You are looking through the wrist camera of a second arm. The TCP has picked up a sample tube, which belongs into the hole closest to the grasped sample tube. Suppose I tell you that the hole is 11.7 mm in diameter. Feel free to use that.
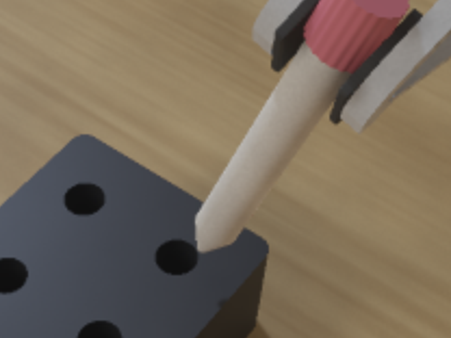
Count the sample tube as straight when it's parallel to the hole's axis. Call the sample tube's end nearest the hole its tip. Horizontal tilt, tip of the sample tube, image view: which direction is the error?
Left
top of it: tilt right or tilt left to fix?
left
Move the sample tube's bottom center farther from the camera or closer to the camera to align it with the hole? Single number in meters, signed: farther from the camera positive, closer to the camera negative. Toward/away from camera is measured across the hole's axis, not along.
0.0044
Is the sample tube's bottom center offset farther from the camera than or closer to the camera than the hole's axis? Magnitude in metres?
Closer, 0.0044 m
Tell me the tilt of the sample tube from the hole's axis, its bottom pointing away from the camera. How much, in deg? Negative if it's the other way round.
1
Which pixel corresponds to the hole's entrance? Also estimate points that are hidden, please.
(176, 257)
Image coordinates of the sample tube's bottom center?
(202, 248)
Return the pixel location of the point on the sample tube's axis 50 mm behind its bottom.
(288, 118)
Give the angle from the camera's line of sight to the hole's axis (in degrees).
35°
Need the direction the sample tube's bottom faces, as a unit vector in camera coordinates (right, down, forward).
[-0.31, 0.42, 0.85]
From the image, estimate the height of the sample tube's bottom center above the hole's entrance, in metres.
0.0106 m
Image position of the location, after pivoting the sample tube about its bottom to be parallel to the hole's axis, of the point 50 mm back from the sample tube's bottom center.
(210, 104)
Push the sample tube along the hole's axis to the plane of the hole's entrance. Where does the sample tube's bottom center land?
(201, 271)
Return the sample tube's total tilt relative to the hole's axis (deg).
19°
